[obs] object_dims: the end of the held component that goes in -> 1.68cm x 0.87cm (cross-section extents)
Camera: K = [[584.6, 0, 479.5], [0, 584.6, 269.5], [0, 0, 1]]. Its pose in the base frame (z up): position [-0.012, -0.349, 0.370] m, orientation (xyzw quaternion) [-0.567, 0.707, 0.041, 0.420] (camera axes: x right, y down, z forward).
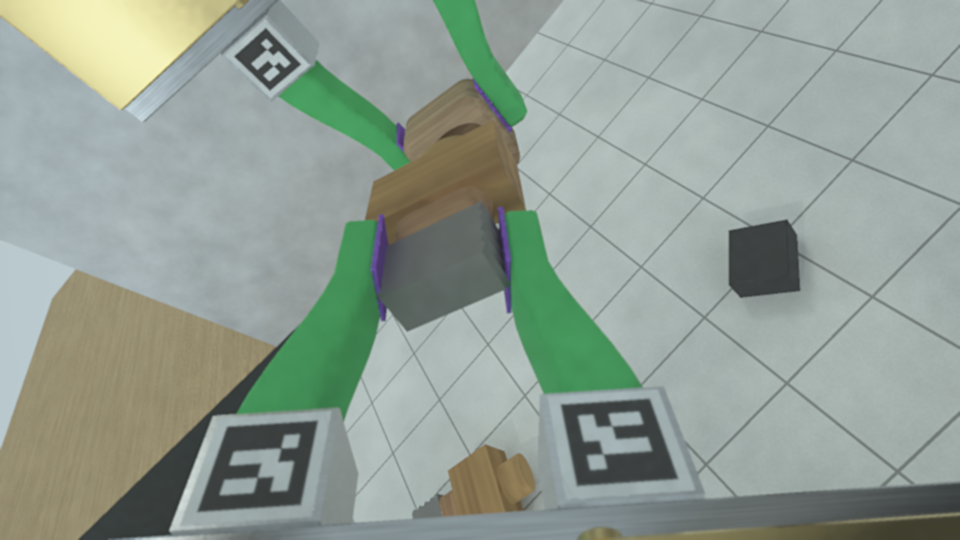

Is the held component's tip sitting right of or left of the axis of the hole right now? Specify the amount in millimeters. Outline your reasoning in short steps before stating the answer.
Tip at [445, 154], hole at [457, 145]
Gap along the axis ≈ 16.3 mm
Pushed straight in, it lands at [444, 128]
Its miss has a component of 11.9 px left
Scale that way ≈ 3.46 px/mm
Offset = 11.9 / 3.46 = 3.4 mm
=> 3.4 mm left
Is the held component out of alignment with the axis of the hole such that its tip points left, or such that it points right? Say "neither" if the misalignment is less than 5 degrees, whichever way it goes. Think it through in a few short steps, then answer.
Tip at [445, 154]
50 mm back along its center line: [443, 266]
If it were straight, that would be at [447, 269]
The difference has a component of 4.1 px left
At about 5.11 px/mm, that's 4.1 / 5.11 = 0.8 mm
Its tail end leans asin(0.8 / 50) = 1° that way, so its tip points right
=> neither
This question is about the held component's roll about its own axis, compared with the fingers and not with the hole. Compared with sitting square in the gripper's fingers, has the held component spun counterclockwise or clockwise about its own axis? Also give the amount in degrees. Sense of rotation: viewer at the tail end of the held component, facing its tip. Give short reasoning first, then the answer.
Across its tip, its midline runs from [419, 166] to [471, 140]
Square in the fingers, that would run from [415, 155] to [475, 152]
So it's rolled about 25° counterclockwise
=> 25 degrees counterclockwise
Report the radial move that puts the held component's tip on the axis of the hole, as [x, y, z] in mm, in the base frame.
[-1.6, 0.8, -6.3]
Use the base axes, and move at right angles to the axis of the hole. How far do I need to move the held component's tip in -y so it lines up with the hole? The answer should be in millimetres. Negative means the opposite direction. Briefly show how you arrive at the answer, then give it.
Move right ≈ 3.4 mm, along [0.05, -0.76, -0.65]
Move away from the camera ≈ 5.6 mm, along [-0.33, 0.60, -0.73]
y: 3.4 × -0.76 + 5.6 × 0.6 = 0.8 mm
=> -0.8
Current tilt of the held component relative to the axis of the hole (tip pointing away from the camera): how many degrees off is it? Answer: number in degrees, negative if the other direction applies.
1
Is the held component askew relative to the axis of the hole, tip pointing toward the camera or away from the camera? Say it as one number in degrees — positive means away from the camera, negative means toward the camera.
1
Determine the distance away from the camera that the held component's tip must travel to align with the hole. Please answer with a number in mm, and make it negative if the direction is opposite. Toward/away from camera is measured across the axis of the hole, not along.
5.6
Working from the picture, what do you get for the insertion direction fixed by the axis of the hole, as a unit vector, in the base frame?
[0.94, 0.25, -0.22]
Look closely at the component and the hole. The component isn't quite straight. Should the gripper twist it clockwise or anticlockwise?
anticlockwise
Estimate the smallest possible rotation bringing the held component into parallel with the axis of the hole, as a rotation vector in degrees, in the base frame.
[0, -1, 0]
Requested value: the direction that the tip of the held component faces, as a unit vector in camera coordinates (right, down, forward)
[-0.04, -0.60, 0.80]
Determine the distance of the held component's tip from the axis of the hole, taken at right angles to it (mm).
6.5
